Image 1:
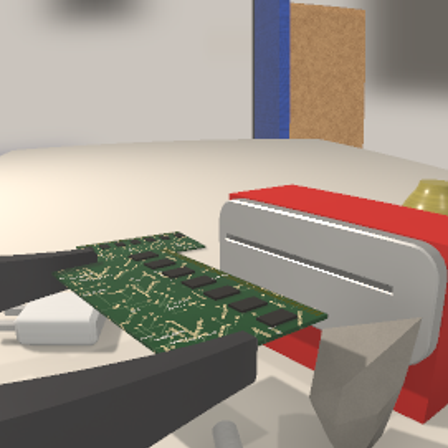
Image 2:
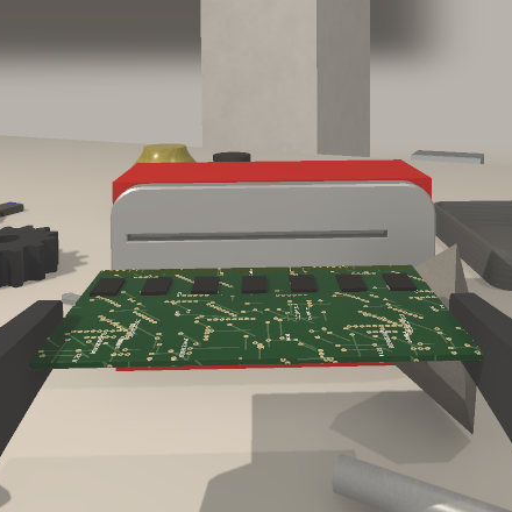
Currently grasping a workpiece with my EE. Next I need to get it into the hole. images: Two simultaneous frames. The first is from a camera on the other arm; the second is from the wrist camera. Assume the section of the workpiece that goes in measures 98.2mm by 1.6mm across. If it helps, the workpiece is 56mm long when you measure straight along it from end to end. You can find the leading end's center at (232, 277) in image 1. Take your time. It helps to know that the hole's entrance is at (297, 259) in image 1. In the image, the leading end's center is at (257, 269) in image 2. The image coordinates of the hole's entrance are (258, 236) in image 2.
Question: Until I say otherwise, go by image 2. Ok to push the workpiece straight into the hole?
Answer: Yes. It's lined up and straight, so guide it straight in.
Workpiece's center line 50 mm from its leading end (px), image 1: (118, 308)
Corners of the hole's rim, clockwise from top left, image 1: (228, 234), (388, 286), (388, 292), (228, 239)
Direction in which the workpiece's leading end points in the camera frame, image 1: [0.78, -0.18, 0.60]
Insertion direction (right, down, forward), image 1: [0.78, -0.19, 0.60]
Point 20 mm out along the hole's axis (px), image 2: (258, 253)
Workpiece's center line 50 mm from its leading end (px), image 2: (258, 347)
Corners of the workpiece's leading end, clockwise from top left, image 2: (109, 269), (403, 264), (403, 269), (109, 274)
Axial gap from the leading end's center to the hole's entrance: 35.8 mm
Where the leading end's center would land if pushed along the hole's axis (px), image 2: (256, 236)
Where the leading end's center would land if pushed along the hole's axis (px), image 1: (296, 259)
